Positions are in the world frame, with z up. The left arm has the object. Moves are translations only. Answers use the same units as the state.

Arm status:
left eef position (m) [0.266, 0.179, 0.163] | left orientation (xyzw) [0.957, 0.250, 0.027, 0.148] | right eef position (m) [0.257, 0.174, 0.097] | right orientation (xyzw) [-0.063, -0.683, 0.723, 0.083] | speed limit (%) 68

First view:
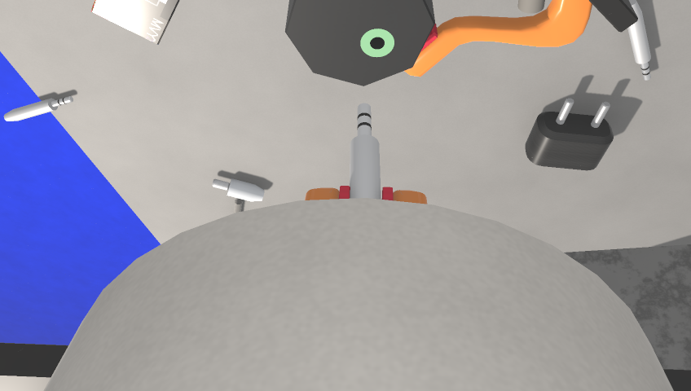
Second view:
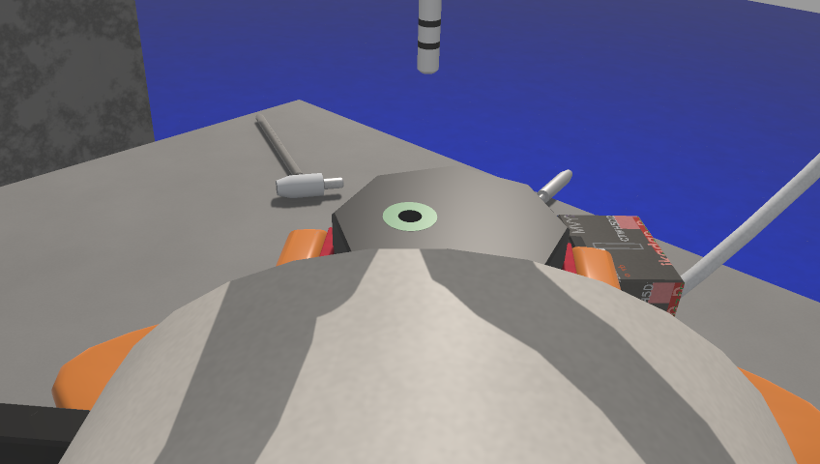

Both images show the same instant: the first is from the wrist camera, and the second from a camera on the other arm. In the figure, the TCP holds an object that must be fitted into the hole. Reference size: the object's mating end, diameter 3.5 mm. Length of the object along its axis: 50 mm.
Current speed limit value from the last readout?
68%
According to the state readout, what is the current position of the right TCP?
[0.257, 0.174, 0.097]
